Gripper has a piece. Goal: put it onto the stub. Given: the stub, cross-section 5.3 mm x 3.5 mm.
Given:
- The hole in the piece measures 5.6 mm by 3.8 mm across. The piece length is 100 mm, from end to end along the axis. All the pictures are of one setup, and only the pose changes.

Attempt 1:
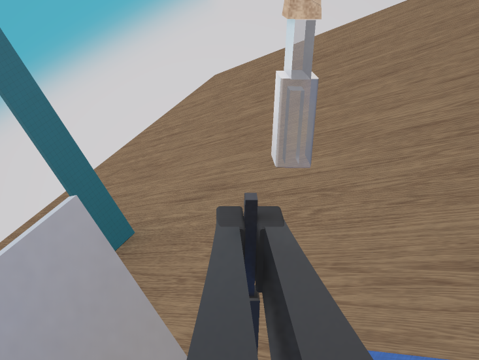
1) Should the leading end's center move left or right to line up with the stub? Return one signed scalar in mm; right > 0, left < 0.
-10.6
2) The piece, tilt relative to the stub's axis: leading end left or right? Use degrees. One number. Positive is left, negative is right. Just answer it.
1
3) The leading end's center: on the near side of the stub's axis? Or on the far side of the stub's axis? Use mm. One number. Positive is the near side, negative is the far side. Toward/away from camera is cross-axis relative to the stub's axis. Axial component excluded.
-2.0

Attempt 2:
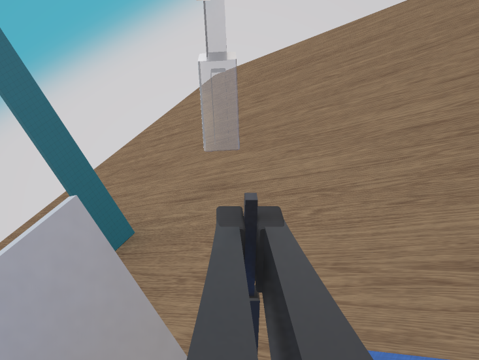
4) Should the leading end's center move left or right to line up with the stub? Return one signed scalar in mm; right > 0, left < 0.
8.4
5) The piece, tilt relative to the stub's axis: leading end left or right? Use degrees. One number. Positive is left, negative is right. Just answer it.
-3
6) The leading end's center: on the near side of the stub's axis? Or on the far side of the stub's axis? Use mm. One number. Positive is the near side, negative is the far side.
-1.4

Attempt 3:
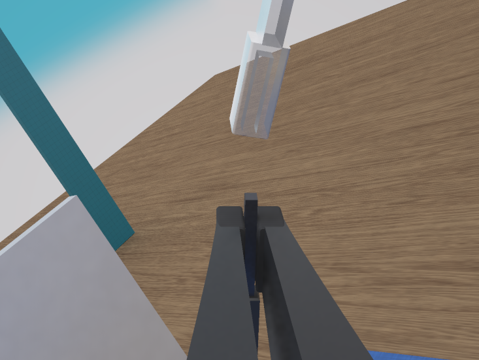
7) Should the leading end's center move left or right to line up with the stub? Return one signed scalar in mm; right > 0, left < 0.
1.3
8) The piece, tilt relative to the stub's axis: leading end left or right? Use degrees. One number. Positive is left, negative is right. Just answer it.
11
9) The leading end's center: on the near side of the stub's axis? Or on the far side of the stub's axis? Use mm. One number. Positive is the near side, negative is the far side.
1.3

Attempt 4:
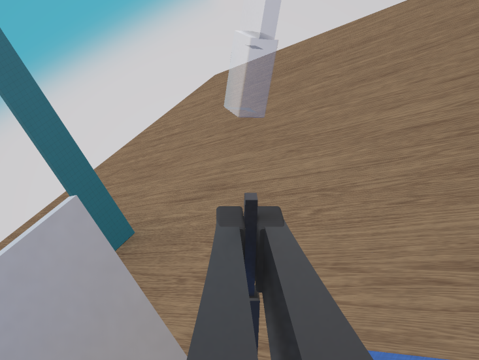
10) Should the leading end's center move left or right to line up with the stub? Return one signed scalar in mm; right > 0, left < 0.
2.8
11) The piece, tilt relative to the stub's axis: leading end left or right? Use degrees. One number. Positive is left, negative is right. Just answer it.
8
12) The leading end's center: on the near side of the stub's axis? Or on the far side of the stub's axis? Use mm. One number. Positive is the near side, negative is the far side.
-28.8

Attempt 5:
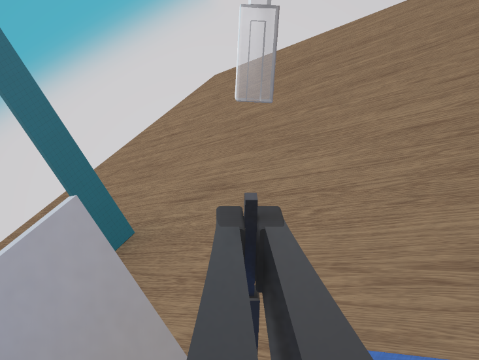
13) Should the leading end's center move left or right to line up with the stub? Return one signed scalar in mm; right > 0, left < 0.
0.3
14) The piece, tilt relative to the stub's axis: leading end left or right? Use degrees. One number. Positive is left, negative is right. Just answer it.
2
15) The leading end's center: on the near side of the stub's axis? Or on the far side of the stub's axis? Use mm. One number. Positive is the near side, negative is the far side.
-3.5

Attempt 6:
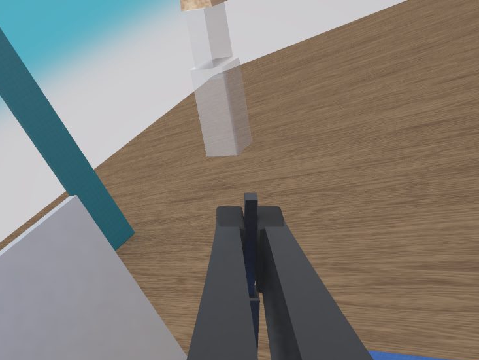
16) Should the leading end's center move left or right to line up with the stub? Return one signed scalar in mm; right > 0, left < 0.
6.3
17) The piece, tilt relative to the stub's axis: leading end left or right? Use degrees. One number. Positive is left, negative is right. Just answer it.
-10
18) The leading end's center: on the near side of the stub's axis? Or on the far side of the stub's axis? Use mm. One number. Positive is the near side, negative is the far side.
-1.2

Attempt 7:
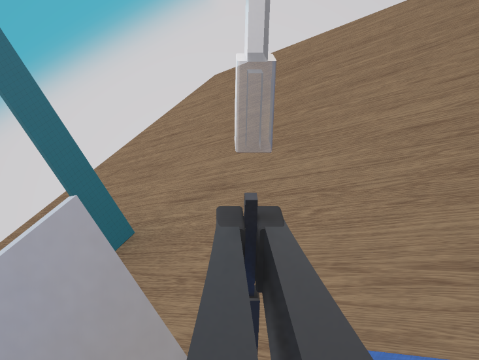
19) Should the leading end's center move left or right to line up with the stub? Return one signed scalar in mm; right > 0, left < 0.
0.0
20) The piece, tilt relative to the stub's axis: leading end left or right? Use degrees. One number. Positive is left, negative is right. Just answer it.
0
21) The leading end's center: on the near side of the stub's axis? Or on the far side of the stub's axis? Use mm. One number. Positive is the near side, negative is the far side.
0.0
